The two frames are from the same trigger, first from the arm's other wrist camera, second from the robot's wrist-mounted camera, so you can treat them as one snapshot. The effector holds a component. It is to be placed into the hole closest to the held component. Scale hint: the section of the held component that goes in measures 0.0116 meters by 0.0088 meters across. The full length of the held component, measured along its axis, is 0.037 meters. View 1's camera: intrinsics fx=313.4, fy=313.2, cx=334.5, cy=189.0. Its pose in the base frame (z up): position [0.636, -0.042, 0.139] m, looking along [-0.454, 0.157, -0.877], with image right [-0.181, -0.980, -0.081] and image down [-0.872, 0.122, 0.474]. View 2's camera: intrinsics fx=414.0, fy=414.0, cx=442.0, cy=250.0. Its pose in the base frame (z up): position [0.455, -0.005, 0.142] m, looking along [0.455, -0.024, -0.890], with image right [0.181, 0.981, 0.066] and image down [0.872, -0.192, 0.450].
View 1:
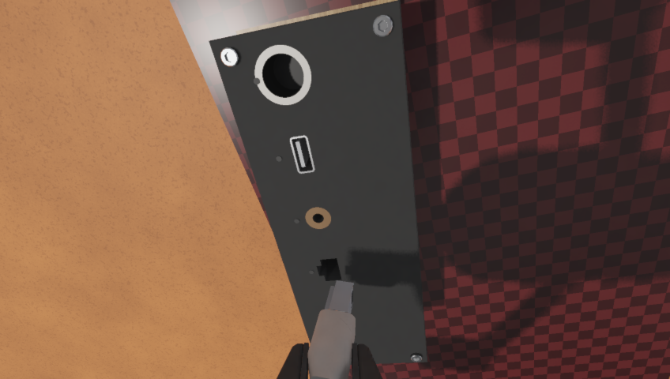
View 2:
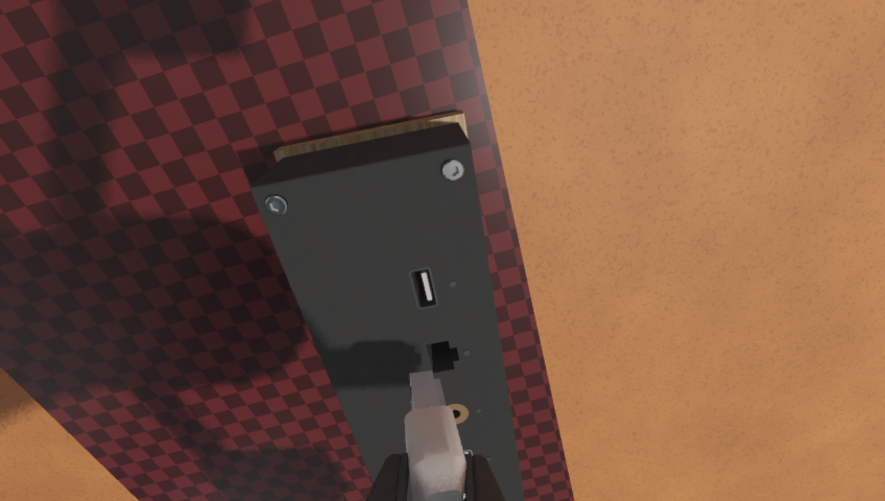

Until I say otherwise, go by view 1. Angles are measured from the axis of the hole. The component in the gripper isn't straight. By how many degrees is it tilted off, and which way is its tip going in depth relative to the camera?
2°, tip toward the camera
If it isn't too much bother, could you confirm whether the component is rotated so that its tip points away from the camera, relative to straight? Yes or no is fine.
No
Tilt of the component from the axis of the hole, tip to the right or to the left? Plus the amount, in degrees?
Right, 7 degrees
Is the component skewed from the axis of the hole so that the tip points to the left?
No
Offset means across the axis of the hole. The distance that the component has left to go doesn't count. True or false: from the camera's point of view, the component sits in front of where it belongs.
True
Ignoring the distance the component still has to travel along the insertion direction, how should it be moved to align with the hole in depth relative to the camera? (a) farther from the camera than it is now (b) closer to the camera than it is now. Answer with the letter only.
a
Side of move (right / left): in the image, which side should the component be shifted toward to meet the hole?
Left
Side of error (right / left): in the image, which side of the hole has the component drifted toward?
Right
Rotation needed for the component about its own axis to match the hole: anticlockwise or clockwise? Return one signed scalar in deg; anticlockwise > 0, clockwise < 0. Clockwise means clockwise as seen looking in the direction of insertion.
11
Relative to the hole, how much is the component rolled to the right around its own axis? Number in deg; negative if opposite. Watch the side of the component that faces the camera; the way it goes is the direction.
11
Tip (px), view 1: [344, 291]
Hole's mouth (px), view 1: [331, 270]
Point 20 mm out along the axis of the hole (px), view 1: [326, 307]
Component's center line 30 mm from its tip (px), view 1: [328, 365]
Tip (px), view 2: [421, 386]
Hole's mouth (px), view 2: [440, 357]
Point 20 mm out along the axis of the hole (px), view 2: [444, 405]
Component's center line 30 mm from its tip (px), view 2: [438, 478]
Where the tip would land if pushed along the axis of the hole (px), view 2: [420, 358]
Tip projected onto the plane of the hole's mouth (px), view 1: [346, 270]
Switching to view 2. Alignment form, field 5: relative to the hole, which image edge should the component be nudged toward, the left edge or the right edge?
Right edge
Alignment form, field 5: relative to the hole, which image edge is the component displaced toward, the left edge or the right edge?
Left edge
